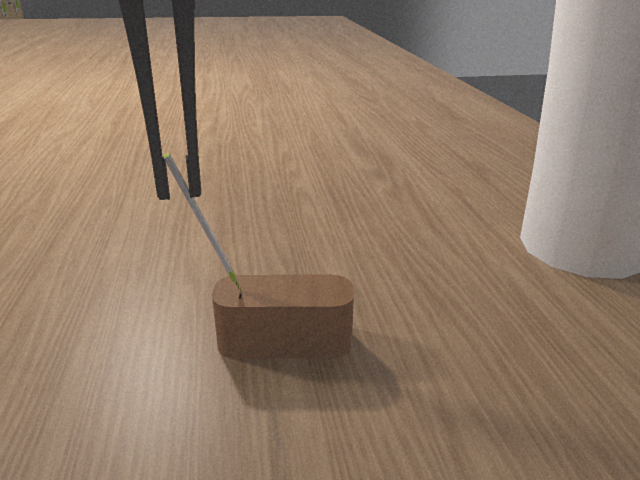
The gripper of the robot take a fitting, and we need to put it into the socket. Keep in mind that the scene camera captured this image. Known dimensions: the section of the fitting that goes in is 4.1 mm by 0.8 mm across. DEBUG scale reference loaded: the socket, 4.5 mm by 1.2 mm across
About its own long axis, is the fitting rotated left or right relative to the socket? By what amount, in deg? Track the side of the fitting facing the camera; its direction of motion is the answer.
Hard to tell from this view: somewhere between 0 deg and 47 deg right. I'd look again from closer, or from another side.

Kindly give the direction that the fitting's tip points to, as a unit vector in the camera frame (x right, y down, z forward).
[0.37, 0.82, 0.44]

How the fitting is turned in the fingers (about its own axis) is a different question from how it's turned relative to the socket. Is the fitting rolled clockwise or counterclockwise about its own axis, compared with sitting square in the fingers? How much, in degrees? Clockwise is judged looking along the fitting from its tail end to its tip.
Hard to tell from this view: somewhere between 24 deg clockwise and 24 deg counterclockwise. I'd look again from closer, or from another side.

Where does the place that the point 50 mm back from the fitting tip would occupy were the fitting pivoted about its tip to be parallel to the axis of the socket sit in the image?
[233, 193]

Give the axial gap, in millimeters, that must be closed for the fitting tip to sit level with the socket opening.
0 mm

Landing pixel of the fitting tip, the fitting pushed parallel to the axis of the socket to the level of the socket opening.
[241, 291]

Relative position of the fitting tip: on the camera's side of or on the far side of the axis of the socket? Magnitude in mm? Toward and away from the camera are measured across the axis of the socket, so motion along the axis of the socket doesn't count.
Far side, 4 mm

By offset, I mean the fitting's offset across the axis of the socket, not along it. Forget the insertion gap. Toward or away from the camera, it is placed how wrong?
Too far away from the camera

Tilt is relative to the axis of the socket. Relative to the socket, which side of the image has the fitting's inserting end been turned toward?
Right

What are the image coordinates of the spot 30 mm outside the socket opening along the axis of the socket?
[236, 239]

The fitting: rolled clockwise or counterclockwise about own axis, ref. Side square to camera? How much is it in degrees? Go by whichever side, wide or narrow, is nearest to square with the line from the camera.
Hard to tell from this view: somewhere between 47 deg clockwise and 1 deg counterclockwise. I'd look again from closer, or from another side.

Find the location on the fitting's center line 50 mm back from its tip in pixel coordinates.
[191, 200]

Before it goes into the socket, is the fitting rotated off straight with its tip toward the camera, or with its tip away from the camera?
It's rotated with its tip toward the camera.

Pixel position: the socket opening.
[240, 295]
